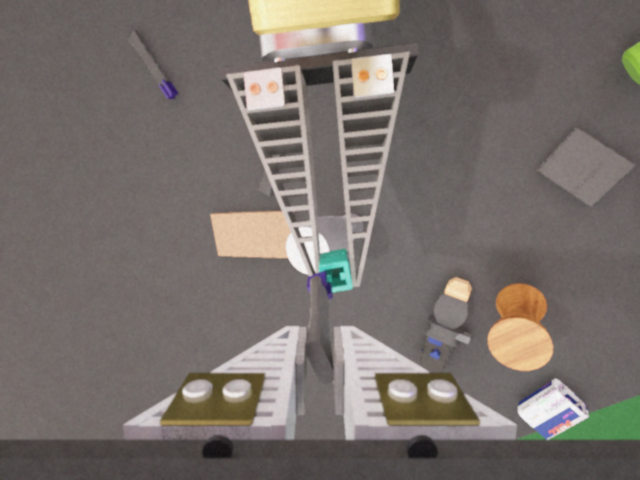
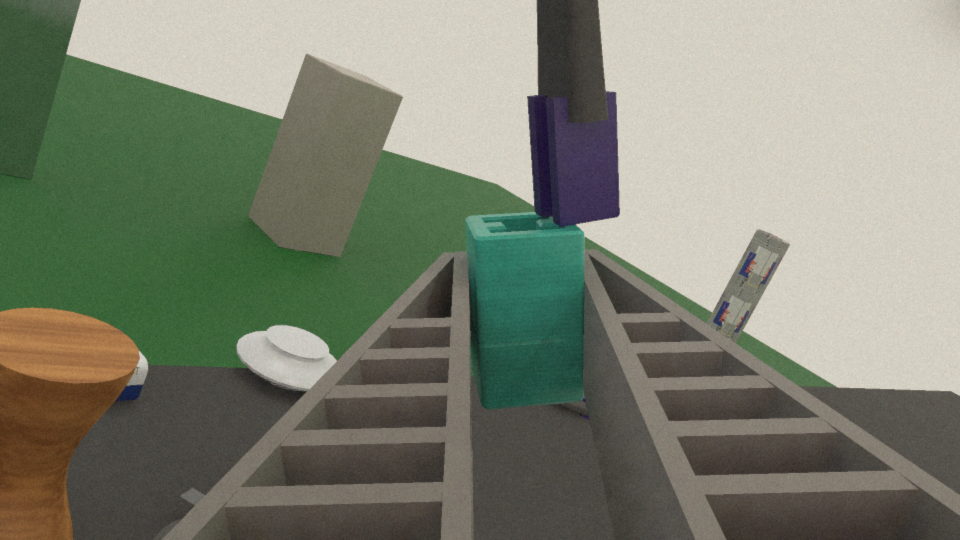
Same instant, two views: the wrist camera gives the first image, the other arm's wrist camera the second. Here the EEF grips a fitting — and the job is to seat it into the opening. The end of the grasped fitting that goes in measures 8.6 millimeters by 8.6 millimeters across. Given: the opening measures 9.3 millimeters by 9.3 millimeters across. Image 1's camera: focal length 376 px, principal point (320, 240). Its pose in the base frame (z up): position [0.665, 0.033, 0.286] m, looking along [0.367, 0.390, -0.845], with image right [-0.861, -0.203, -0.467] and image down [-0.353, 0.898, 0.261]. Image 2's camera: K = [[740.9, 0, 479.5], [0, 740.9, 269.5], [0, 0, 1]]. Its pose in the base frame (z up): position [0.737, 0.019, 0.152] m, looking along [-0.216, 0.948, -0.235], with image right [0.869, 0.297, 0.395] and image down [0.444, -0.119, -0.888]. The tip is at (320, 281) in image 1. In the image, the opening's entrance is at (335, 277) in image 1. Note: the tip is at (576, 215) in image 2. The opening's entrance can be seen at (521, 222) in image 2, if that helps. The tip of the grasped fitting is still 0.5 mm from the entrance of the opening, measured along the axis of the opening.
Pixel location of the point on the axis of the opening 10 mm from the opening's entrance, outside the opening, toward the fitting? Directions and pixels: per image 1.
(335, 285)

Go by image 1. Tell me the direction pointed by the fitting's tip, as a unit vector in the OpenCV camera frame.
[0.00, -0.20, 0.98]

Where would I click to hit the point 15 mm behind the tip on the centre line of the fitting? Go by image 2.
(570, 104)

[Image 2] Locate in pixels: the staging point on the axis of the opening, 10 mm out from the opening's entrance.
(520, 148)

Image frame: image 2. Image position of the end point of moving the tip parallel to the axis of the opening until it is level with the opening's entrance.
(576, 219)

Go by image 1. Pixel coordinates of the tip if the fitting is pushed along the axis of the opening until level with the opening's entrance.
(320, 280)

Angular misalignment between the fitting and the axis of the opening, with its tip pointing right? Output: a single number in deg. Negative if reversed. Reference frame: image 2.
3

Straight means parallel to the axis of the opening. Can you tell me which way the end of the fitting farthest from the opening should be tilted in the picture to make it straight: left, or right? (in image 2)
Right

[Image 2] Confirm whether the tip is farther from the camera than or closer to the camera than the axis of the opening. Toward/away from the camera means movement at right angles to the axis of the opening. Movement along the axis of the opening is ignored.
farther

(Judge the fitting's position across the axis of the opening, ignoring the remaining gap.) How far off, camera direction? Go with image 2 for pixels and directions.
2 mm too far from the camera.

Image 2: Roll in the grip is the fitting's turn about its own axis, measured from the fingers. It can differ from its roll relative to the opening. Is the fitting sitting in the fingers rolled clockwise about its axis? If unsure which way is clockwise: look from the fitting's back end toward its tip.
no

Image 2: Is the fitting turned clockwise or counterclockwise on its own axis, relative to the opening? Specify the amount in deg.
12° counterclockwise

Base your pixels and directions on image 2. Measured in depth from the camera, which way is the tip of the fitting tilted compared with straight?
Away from the camera

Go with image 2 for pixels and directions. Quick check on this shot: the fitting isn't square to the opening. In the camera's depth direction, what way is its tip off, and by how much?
Away from the camera, 2°

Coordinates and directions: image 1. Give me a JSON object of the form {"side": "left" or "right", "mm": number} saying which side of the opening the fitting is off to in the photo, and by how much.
{"side": "left", "mm": 7}

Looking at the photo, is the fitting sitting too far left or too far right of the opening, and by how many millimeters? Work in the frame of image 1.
Too far left, 7 mm
